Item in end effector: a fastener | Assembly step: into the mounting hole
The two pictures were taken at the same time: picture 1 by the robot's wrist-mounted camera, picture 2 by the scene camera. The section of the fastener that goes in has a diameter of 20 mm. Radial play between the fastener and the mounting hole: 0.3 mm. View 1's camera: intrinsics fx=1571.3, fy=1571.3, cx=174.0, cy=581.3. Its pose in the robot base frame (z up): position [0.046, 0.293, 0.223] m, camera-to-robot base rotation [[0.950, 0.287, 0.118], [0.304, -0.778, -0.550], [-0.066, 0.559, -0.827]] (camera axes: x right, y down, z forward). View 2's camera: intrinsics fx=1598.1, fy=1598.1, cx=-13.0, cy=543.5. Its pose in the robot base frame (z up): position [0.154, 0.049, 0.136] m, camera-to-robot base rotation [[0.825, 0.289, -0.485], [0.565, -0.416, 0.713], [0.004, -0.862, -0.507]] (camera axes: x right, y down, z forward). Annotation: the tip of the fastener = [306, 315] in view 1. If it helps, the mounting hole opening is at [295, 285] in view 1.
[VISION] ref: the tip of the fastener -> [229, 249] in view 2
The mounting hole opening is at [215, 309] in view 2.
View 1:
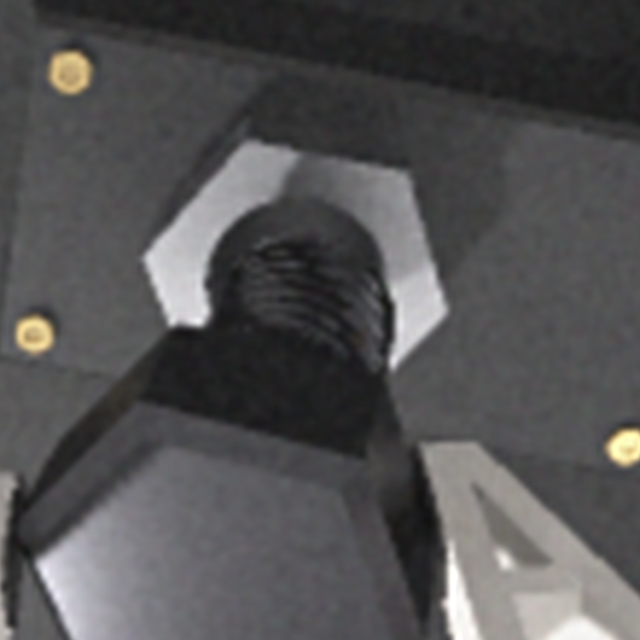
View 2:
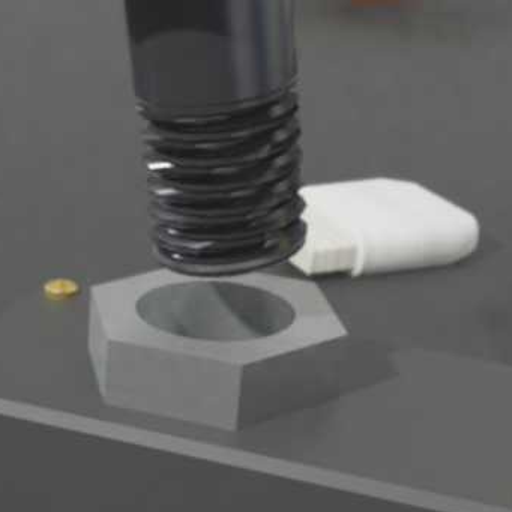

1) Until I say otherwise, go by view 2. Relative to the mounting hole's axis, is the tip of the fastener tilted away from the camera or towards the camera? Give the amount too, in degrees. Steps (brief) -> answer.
If it were straight, the fastener would be seen about 70° from end-on
It's seen about 69° from end-on
Its back end leans 70 - 69 = 1° towards the camera, so its tip points away from the camera
Answer: 1° away
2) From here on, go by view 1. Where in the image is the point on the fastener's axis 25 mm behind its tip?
[266, 434]
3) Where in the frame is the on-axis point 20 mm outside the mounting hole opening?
[295, 364]
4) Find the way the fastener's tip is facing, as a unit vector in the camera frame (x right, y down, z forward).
[0.22, -0.59, 0.78]
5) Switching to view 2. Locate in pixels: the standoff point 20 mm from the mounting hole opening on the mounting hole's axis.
[227, 157]
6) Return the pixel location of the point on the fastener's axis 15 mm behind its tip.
[219, 133]
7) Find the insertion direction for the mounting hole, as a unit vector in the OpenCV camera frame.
[0.00, 0.86, 0.51]
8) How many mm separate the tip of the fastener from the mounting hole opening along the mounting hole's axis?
8.2 mm
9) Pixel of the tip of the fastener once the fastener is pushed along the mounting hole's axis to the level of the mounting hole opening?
[224, 310]
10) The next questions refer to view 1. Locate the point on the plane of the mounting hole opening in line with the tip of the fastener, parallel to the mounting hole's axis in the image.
[306, 284]
